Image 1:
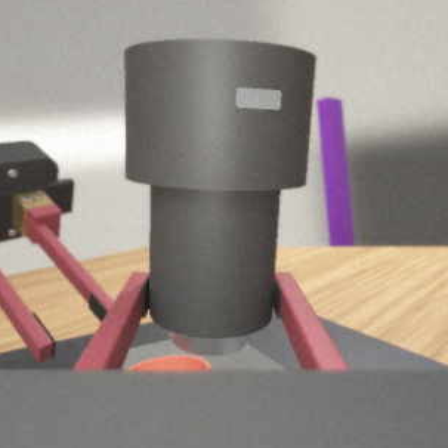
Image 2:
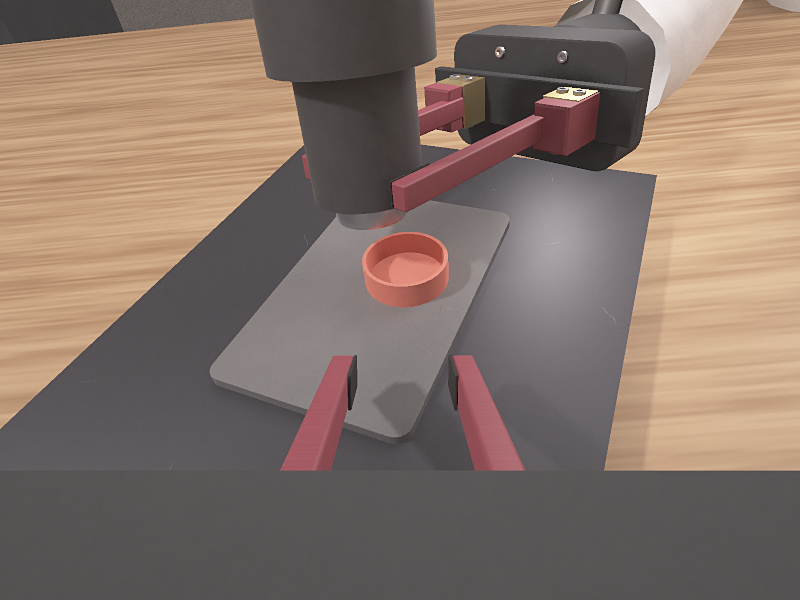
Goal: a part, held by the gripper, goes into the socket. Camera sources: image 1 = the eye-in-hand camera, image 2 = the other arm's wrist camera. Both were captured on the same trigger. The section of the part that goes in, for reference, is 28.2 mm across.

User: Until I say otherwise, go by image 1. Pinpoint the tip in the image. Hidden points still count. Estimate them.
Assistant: [209, 337]

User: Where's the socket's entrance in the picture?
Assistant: [163, 373]

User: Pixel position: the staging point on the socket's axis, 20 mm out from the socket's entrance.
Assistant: [156, 318]

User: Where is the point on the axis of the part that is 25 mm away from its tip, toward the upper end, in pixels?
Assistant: [212, 269]

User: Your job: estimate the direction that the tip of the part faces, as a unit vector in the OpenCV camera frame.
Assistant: [-0.04, 0.98, 0.22]

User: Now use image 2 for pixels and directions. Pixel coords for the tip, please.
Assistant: [372, 215]

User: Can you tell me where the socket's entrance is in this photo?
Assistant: [404, 257]

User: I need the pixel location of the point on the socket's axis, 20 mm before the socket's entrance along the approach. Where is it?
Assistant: [400, 215]

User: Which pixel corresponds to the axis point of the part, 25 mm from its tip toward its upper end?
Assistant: [364, 152]

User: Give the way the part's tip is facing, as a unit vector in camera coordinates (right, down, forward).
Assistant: [0.10, 0.83, 0.54]

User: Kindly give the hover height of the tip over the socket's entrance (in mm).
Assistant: 12

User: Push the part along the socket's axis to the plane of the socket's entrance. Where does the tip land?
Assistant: [375, 238]

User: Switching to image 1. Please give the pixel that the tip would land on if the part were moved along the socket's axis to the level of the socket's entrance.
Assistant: [213, 369]

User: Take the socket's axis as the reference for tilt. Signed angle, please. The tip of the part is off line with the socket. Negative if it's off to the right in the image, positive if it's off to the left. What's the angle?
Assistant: 8°

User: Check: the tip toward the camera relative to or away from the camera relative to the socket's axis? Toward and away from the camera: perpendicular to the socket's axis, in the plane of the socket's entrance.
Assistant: Toward

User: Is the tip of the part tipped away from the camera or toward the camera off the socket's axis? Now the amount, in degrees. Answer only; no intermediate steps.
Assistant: 8° away

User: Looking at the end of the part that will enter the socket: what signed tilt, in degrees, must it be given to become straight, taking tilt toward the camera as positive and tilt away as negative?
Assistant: 8°

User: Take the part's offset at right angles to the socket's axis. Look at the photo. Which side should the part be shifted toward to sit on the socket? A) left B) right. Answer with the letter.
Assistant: A

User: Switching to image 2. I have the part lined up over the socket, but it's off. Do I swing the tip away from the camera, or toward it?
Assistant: Away from the camera.

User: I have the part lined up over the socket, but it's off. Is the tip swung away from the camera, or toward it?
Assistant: Toward the camera.
